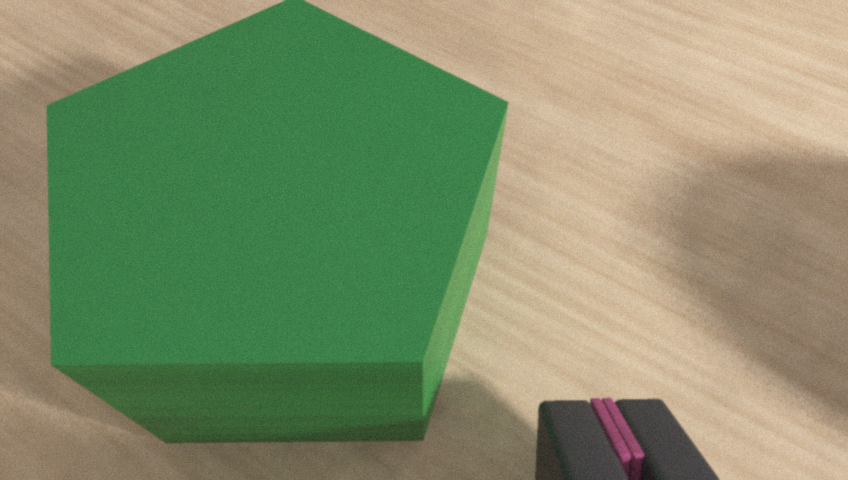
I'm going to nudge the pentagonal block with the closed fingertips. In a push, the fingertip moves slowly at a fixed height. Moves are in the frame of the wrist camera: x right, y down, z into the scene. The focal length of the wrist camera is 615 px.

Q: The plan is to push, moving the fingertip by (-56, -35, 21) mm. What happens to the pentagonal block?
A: It slides along with almost no turn.

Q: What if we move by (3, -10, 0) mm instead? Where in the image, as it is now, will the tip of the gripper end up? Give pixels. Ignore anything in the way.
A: (611, 390)
